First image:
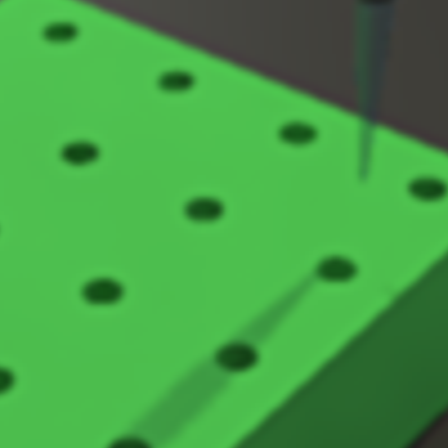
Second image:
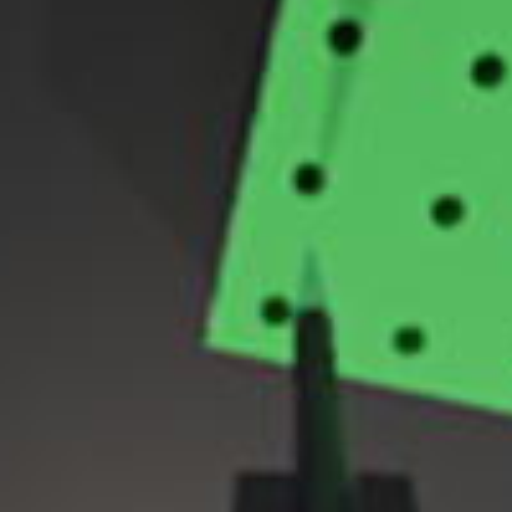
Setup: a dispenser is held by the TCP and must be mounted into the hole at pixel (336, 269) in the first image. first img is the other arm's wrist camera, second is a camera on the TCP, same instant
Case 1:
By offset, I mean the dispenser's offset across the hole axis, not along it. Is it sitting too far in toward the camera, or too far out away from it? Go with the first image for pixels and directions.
Too far out away from it

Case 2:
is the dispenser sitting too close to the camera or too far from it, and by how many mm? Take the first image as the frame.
too far from the camera, 9.7 mm

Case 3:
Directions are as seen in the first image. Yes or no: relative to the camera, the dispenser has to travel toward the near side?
Yes

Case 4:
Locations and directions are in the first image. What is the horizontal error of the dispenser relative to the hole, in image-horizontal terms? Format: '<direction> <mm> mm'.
right 3.5 mm

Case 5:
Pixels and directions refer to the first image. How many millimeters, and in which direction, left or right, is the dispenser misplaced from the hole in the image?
3.5 mm, right

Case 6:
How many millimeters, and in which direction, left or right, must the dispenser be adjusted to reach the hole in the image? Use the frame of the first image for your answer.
3.5 mm, left
